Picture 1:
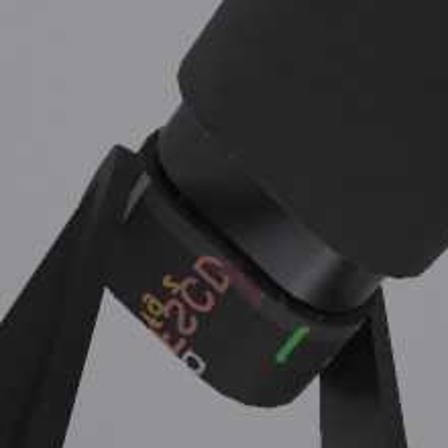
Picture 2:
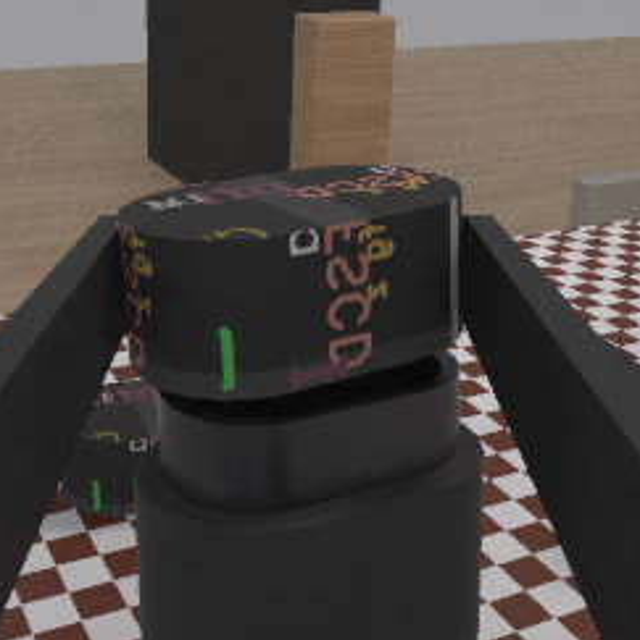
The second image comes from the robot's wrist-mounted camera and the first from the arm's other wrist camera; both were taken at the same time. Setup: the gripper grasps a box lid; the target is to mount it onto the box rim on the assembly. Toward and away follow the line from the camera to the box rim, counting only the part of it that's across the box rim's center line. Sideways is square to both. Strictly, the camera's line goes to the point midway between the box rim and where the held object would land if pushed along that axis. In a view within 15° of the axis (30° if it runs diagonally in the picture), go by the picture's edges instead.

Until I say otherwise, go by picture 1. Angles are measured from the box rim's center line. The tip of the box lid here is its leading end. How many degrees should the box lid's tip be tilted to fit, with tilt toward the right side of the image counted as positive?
2°
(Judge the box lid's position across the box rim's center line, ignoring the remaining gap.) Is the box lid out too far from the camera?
Yes
